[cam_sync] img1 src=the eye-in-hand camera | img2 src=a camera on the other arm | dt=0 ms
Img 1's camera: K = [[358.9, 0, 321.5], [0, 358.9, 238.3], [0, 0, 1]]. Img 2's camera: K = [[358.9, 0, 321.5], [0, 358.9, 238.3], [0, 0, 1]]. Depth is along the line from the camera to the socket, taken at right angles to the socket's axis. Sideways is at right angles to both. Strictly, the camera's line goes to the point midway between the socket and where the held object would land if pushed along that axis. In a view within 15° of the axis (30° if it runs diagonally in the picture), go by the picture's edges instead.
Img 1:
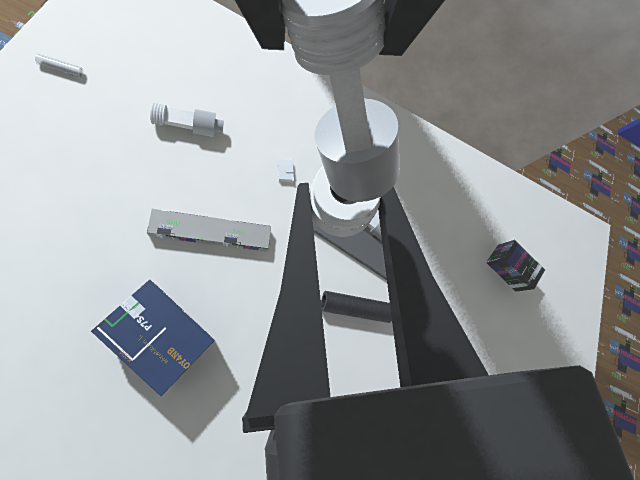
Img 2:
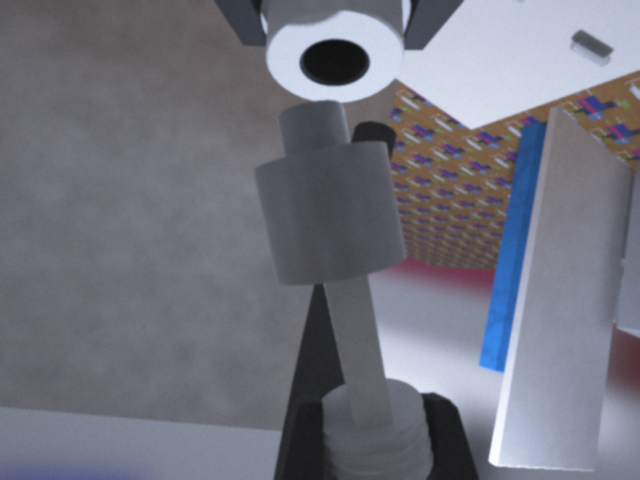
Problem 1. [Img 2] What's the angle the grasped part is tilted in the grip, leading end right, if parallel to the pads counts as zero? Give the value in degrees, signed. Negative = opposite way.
-14.5
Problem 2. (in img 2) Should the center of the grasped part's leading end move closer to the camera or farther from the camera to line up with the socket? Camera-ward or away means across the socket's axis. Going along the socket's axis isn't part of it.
farther
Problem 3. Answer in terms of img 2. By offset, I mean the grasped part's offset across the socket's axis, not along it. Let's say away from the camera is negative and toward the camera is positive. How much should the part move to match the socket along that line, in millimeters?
-4.6 mm
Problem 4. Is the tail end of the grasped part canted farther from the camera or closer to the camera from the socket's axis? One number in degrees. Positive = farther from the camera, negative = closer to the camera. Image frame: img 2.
+16.6
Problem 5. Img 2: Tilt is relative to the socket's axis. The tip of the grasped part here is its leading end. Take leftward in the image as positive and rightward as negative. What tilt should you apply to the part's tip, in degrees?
-12.2°
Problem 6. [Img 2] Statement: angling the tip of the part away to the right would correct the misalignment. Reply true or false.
true
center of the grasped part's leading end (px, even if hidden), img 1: x=365, y=185
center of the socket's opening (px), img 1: x=347, y=187
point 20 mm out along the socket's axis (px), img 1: x=353, y=167
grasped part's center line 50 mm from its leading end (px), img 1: x=344, y=70
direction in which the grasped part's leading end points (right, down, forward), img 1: [0.21, 0.44, 0.87]
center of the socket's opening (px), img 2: x=334, y=64
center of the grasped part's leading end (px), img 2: x=309, y=111
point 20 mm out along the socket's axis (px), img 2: x=333, y=156
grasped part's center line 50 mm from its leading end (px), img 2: x=360, y=368
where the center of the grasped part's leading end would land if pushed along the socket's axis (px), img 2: x=311, y=48
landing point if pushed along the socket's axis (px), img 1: x=360, y=197
